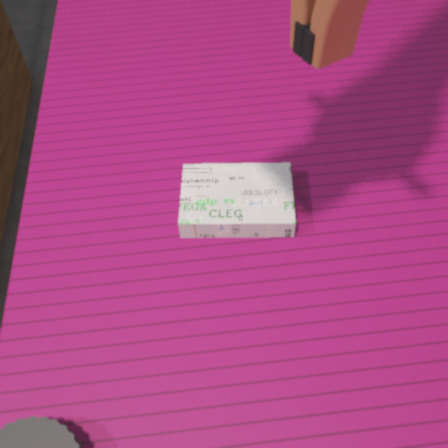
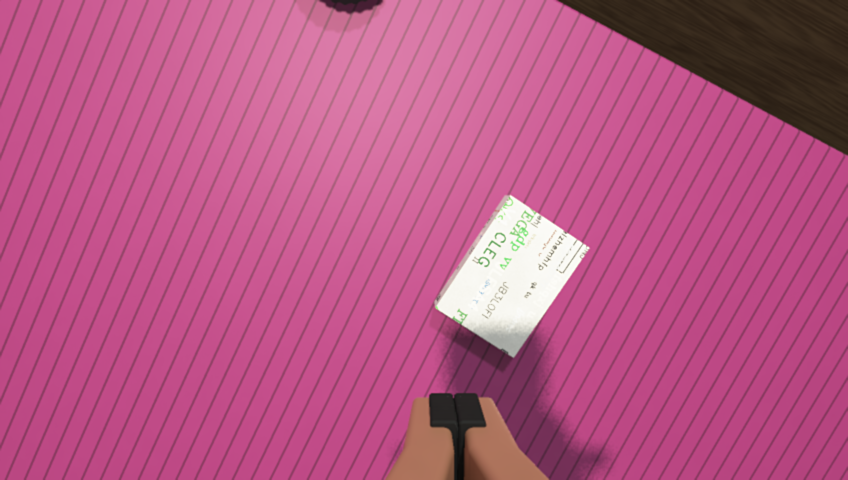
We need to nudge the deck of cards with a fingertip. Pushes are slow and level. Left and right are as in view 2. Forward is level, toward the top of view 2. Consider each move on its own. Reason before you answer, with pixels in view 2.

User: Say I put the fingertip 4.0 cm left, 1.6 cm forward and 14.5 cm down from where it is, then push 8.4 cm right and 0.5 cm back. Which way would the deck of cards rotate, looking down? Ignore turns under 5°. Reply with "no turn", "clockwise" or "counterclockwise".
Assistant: Center of mass: [509, 275]
Path: [369, 280] to [503, 287]
Looking along the push, its line passes 0.8 cm right of the center of mass.
Pushing on the right turns it counterclockwise.
Answer: counterclockwise

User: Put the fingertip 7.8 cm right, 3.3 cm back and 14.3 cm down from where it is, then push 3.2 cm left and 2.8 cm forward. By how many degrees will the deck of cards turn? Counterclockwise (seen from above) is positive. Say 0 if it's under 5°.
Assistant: Center of mass: [509, 275]
Path: [557, 357] to [507, 315]
Looking along the push, its line passes 2.0 cm left of the center of mass.
Pushing on the left turns it clockwise.
Answer: -25

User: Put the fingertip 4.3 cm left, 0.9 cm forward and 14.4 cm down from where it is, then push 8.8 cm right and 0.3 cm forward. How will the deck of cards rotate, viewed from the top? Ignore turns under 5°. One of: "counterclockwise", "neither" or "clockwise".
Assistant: Center of mass: [509, 275]
Path: [364, 292] to [505, 287]
Looking along the push, its line passes 0.7 cm right of the center of mass.
Pushing on the right turns it counterclockwise.
Answer: counterclockwise

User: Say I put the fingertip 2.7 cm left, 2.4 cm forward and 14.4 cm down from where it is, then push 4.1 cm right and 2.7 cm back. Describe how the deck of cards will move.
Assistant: Center of mass: [509, 275]
Path: [390, 268] to [455, 310]
Looking along the push, its line passes 3.7 cm right of the center of mass.
Pushing on the right turns it counterclockwise.
Answer: It slides, and turns counterclockwise by about 25° (seen from above).

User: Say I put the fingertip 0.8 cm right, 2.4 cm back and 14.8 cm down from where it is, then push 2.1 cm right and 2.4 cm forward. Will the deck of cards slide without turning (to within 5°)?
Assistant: Center of mass: [509, 275]
Path: [446, 340] to [480, 304]
Looking along the push, its line passes 0.1 cm left of the center of mass.
That leaves almost no lever to turn it.
Answer: Yes
